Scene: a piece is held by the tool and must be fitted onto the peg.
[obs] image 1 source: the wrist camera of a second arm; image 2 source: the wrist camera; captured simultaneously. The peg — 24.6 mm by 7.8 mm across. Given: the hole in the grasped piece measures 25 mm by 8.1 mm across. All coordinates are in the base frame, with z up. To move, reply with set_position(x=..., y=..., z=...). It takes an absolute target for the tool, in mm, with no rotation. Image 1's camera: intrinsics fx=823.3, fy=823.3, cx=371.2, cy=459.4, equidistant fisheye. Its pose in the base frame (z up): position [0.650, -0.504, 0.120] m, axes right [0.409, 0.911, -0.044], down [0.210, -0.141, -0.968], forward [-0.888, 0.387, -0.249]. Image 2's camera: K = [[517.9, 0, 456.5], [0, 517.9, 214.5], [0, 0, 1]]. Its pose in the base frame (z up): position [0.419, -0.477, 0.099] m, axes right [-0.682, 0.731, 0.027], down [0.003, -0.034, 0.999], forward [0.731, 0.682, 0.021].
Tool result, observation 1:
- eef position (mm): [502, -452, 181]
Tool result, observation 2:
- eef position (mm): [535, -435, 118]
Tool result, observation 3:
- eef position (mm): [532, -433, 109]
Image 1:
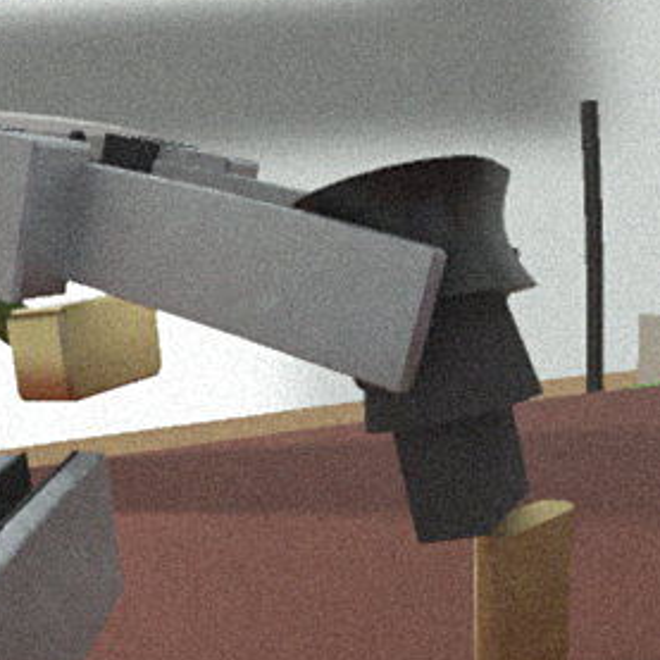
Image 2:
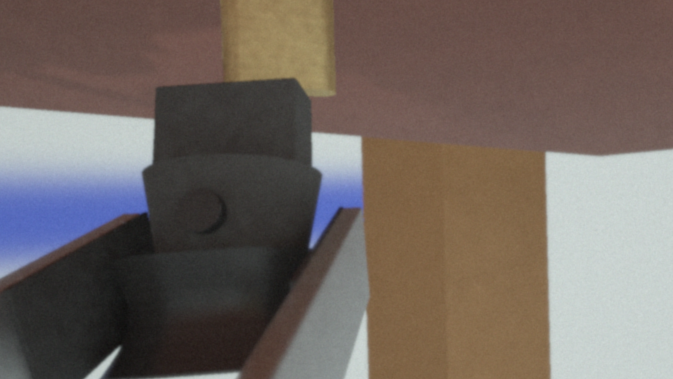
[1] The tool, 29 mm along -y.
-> set_position(x=532, y=-462, z=109)
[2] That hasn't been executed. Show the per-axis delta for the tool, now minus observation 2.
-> [-3, 2, -9]
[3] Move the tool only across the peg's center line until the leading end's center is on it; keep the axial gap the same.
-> set_position(x=532, y=-423, z=109)
